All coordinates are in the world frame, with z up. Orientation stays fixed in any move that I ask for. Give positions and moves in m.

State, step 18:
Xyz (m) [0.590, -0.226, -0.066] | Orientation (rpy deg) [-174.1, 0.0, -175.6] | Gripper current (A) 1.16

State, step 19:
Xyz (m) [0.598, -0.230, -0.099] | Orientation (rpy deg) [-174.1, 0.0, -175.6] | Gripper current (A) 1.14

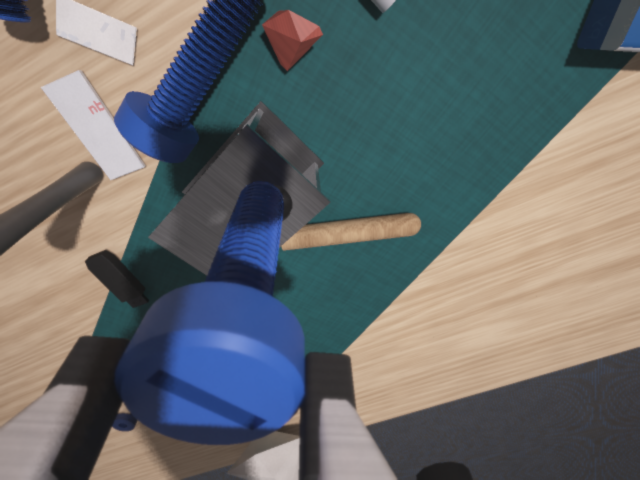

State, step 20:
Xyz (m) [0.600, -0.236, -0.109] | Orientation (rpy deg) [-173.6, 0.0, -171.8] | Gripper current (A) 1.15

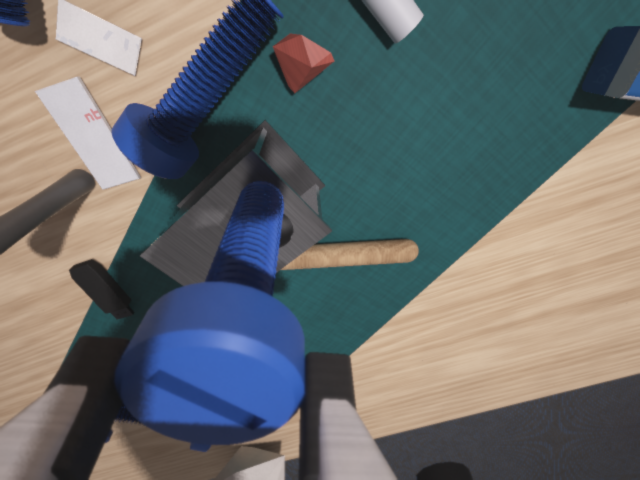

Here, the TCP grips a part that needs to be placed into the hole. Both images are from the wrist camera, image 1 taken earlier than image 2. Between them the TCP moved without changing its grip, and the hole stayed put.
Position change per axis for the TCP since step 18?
[0.010, -0.010, -0.043]
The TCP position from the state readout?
[0.600, -0.236, -0.109]
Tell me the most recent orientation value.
[-173.6, 0.0, -171.8]
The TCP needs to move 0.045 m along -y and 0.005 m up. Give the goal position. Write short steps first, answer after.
Now at [0.600, -0.236, -0.109]
Move by [0.000, -0.045, 0.005]
x: 0.600 + 0.000 = 0.600
y: -0.236 - 0.045 = -0.281
z: -0.109 + 0.005 = -0.104
So: [0.600, -0.281, -0.104]
